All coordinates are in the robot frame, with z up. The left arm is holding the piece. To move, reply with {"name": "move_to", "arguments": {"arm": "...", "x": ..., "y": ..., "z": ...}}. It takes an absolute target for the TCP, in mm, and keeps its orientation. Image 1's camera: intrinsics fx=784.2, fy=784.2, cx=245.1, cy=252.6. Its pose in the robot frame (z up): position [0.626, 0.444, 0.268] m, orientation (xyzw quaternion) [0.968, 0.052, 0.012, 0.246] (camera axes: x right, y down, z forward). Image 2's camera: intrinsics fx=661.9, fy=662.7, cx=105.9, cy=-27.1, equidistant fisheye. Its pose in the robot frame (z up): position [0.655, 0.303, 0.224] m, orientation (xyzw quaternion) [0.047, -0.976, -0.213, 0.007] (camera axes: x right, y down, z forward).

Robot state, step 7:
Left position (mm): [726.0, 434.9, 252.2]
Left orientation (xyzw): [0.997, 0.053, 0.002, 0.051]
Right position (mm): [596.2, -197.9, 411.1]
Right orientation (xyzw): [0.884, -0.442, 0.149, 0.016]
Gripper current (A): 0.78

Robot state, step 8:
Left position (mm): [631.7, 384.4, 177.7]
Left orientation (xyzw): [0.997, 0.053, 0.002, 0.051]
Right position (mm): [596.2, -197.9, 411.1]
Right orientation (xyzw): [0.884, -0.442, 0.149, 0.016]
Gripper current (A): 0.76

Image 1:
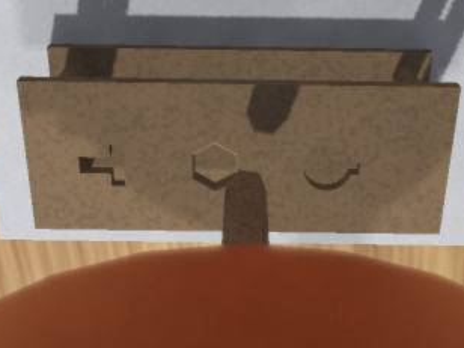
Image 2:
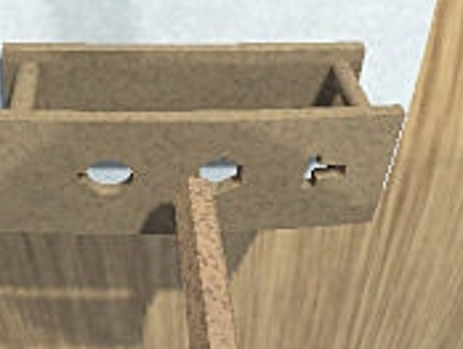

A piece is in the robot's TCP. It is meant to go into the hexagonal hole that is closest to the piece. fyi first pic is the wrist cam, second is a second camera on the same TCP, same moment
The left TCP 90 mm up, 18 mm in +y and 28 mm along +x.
{"name": "move_to", "arguments": {"arm": "left", "x": 659.7, "y": 402.4, "z": 267.7}}
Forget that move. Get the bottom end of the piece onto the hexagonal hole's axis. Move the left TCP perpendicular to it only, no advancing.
{"name": "move_to", "arguments": {"arm": "left", "x": 625.7, "y": 385.5, "z": 177.7}}
